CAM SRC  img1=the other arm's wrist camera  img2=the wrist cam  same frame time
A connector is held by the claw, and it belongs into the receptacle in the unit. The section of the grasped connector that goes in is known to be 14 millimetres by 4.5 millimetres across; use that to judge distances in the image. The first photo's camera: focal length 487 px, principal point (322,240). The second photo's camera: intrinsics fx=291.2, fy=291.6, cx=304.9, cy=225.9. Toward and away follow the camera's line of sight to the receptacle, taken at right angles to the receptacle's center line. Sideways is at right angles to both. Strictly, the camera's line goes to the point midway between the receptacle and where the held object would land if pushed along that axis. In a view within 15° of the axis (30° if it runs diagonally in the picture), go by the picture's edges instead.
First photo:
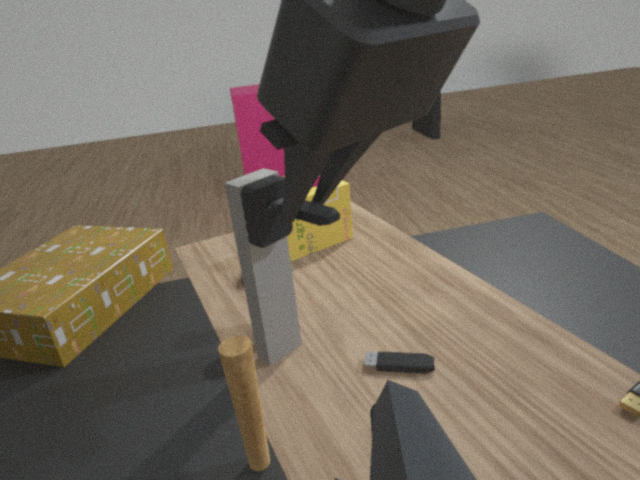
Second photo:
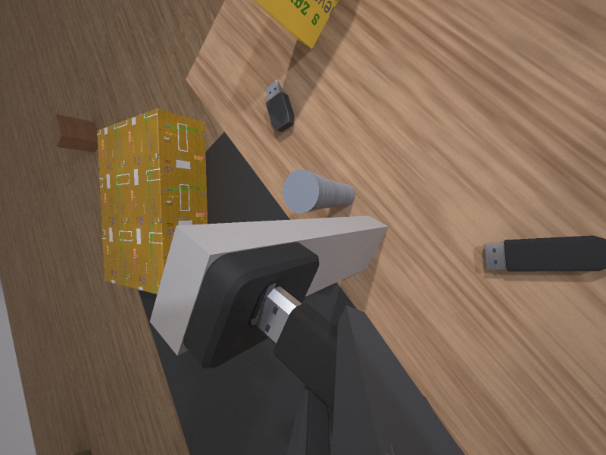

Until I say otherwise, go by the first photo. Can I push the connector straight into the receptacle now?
Yes. It's lined up and straight, so slide it straight in.
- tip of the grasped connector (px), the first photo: (278,202)
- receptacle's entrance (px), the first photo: (276,202)
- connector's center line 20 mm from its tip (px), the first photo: (299,208)
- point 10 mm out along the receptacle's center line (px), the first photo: (286,205)
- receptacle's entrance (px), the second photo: (262,305)
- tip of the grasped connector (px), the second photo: (266,307)
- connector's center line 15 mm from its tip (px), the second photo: (305,342)
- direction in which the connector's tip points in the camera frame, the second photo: [-0.75, -0.47, 0.46]
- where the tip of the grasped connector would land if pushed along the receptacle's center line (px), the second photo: (262,304)
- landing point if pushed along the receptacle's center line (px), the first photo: (276,202)

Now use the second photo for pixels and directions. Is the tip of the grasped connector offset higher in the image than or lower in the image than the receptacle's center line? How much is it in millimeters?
0 mm
